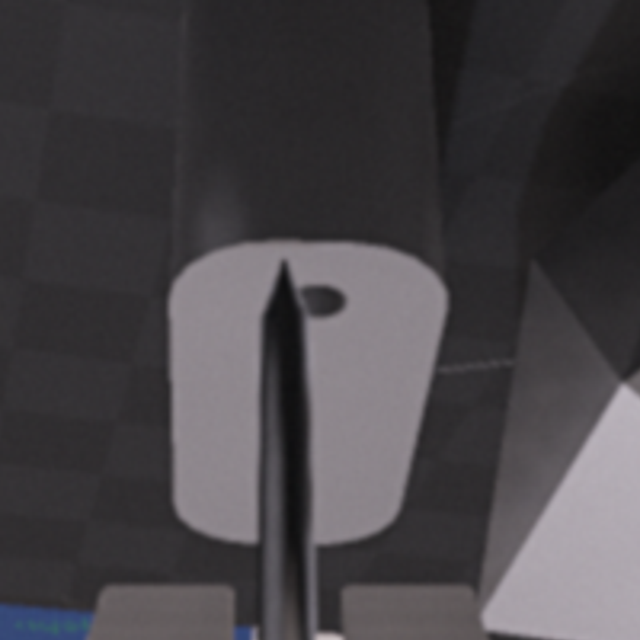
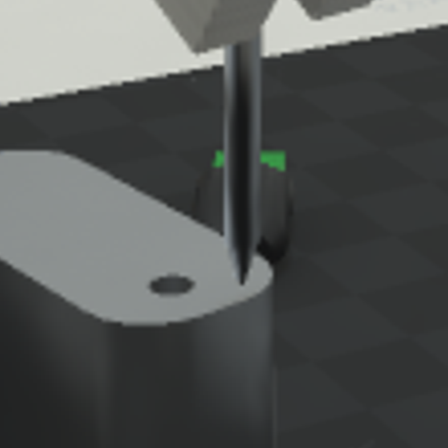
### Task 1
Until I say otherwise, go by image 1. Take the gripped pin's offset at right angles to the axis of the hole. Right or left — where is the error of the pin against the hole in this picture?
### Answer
Left

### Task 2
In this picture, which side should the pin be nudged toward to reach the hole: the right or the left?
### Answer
It should be nudged toward the right.

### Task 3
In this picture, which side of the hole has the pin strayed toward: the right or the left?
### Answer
It has strayed toward the left.

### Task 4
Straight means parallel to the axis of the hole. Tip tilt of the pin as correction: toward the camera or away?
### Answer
As correction, the tip should be tilted 2° toward the camera.

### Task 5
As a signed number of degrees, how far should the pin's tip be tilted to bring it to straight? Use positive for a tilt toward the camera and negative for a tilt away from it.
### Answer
+2°

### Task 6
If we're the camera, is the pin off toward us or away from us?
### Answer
toward us
